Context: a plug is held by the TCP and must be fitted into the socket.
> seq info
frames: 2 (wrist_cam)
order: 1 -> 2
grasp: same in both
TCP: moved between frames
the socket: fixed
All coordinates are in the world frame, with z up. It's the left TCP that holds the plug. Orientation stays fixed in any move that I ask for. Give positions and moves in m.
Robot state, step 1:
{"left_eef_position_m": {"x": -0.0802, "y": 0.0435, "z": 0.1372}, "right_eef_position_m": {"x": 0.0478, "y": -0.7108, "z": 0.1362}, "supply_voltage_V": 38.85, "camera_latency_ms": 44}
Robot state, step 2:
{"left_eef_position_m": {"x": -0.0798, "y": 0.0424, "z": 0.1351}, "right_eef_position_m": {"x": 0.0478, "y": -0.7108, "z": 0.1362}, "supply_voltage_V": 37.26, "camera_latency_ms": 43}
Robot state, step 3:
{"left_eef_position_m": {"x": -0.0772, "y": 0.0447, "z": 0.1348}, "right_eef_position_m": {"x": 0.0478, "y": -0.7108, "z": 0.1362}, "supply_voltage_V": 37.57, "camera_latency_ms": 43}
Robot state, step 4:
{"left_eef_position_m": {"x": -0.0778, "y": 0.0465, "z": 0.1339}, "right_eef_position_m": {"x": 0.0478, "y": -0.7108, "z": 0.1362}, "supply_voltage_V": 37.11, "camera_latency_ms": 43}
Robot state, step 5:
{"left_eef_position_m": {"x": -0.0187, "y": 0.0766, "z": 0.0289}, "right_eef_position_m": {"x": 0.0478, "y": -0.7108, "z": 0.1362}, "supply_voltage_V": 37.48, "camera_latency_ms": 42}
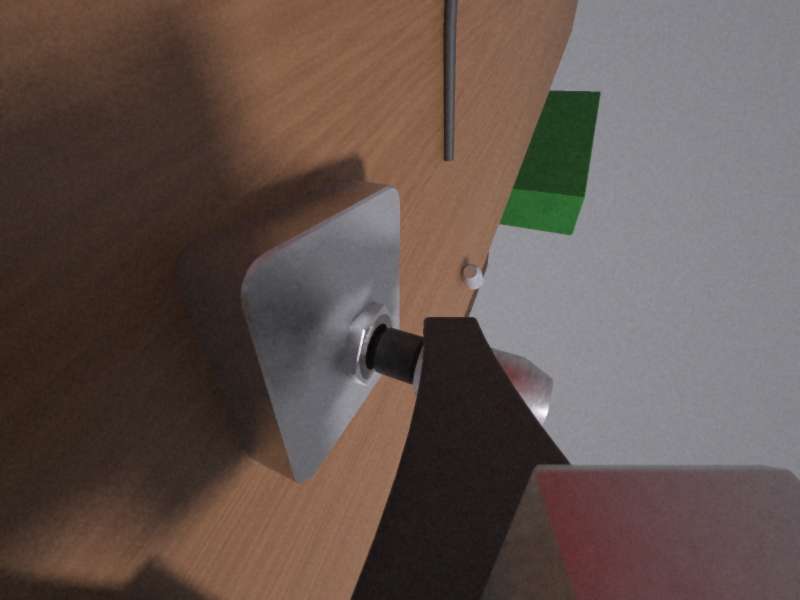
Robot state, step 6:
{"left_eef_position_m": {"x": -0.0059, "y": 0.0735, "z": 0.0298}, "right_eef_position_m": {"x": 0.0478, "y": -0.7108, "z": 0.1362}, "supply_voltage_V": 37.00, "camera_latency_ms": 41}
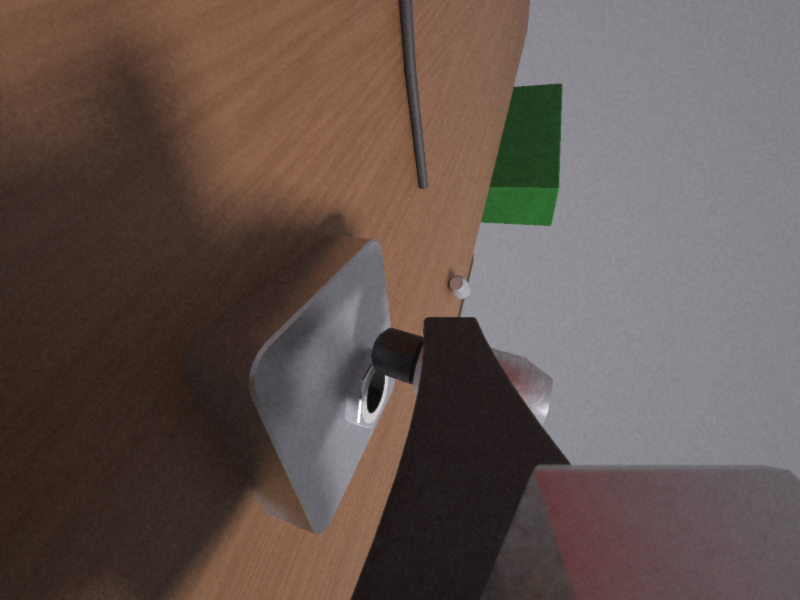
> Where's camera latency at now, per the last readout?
41 ms

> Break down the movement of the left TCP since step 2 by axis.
{"x": 0.0739, "y": 0.0311, "z": -0.1053}
